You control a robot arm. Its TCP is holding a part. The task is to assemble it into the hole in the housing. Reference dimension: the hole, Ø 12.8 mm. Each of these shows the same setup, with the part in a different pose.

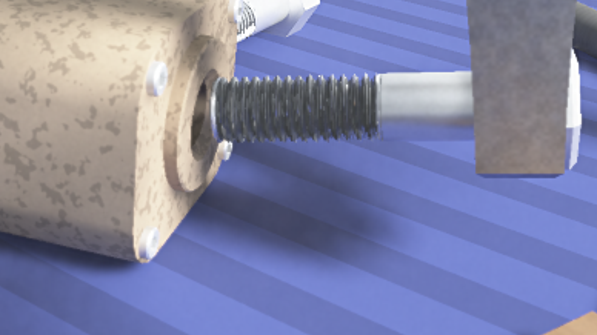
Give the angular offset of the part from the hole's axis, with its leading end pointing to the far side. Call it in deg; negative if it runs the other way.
-1.2
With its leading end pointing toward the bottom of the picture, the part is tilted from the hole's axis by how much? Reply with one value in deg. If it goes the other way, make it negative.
10.9
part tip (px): (216, 110)
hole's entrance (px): (206, 115)

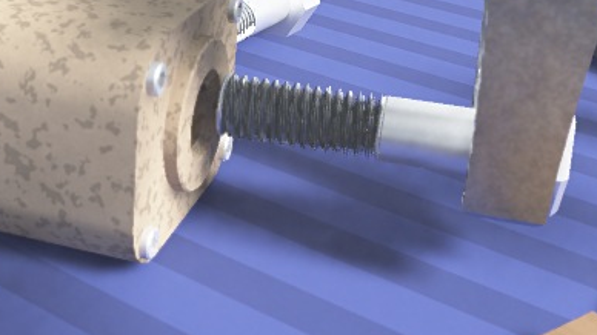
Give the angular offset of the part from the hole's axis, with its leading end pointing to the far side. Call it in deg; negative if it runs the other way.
-3.4
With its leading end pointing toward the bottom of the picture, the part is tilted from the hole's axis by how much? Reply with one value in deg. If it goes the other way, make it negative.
1.6
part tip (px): (223, 104)
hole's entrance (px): (206, 115)

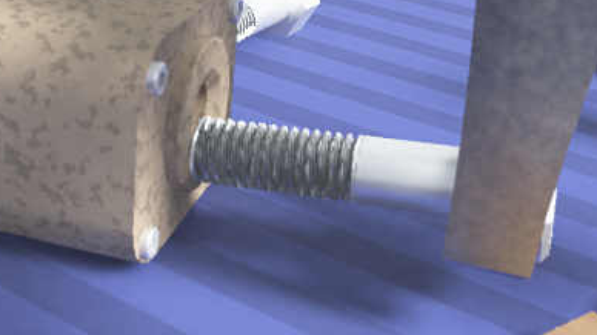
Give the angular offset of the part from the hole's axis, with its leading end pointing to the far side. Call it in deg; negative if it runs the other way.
4.1
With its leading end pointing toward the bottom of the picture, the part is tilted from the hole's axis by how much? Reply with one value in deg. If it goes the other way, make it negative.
3.4
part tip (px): (199, 149)
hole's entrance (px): (206, 115)

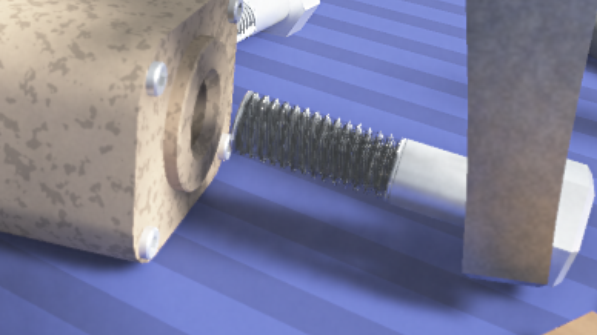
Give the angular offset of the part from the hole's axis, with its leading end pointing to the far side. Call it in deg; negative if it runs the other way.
-3.1
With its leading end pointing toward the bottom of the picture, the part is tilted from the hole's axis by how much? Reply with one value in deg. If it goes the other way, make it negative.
-7.0
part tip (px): (239, 121)
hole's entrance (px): (206, 115)

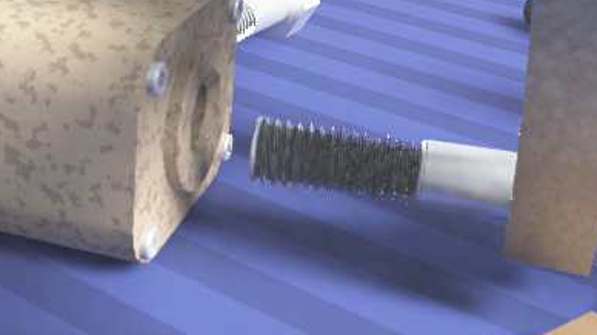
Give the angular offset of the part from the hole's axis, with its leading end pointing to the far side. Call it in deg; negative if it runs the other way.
-5.1
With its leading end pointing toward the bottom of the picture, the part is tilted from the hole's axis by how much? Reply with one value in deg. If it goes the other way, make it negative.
2.4
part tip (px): (254, 148)
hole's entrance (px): (206, 115)

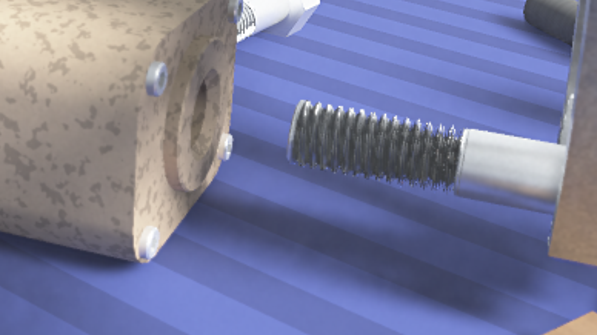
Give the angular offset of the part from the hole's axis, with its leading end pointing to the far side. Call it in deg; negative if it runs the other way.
0.0
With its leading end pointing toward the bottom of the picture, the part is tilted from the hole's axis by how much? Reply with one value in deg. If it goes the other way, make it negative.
0.0
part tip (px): (295, 131)
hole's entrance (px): (206, 115)

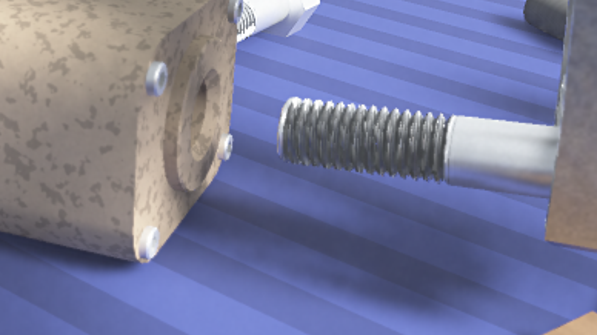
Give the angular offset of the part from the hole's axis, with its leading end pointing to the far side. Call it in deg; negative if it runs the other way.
5.9
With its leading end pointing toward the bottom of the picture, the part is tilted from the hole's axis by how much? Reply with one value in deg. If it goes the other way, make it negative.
3.2
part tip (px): (286, 129)
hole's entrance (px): (206, 115)
